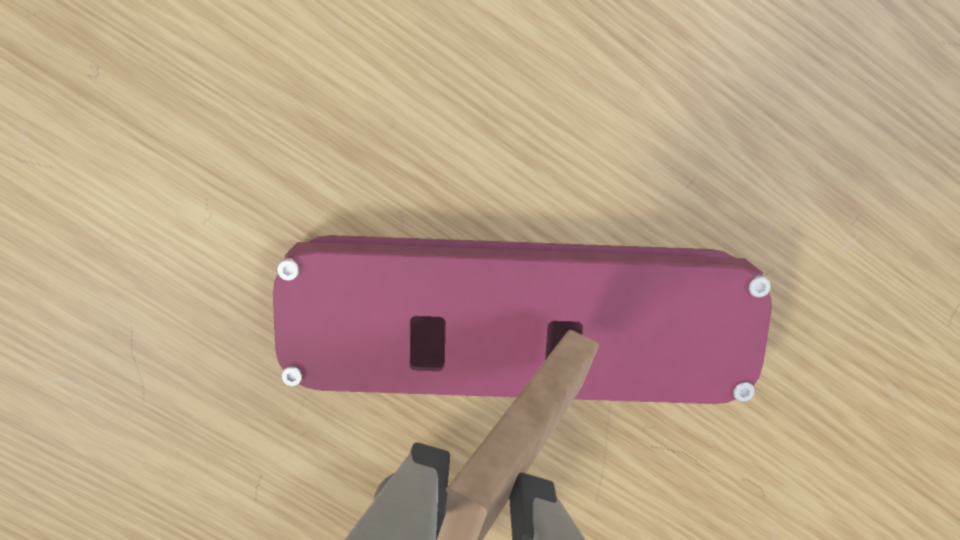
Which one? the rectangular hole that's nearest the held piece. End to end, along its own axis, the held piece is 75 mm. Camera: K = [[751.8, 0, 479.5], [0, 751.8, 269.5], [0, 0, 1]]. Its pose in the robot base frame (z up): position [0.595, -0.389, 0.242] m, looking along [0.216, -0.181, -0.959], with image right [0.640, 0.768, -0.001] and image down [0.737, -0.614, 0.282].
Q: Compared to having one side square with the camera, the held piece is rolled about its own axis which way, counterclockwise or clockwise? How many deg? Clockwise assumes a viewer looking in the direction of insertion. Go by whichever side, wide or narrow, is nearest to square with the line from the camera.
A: Counterclockwise, 11°
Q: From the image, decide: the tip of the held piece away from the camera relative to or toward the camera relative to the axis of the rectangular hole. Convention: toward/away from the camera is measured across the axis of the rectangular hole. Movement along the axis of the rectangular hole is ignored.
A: Toward
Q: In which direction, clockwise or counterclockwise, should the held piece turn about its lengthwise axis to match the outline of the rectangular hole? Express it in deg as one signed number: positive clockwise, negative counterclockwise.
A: -16
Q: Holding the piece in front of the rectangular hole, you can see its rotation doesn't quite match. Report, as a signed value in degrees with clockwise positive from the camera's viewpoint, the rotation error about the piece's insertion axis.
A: +16 degrees
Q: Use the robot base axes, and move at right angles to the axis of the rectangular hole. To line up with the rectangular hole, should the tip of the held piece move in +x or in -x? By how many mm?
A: +x, 4 mm
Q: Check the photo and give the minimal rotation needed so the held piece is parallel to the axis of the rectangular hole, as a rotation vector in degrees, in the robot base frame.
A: [-23, 11, 0]
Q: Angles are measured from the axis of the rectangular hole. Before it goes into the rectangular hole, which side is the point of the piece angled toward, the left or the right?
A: It's angled toward the right.
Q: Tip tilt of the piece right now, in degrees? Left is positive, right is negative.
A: -26°
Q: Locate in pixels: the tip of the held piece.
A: [574, 359]
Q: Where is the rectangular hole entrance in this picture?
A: [563, 348]
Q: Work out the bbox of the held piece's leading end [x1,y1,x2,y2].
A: [550, 328, 599, 390]
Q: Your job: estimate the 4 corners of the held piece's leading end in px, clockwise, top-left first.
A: [568, 328], [599, 343], [580, 390], [550, 375]
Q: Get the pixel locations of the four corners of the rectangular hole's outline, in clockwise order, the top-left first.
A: [547, 320], [583, 321], [579, 376], [544, 375]
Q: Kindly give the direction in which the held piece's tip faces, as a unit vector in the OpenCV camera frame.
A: [0.42, -0.35, 0.83]
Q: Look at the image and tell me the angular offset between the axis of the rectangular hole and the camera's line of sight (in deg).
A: 23°
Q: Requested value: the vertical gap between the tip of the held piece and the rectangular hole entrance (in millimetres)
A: 22 mm
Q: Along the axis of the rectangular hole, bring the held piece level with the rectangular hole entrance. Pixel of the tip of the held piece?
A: [566, 331]
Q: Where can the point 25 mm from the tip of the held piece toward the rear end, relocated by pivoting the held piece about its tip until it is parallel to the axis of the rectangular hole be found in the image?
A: [586, 399]
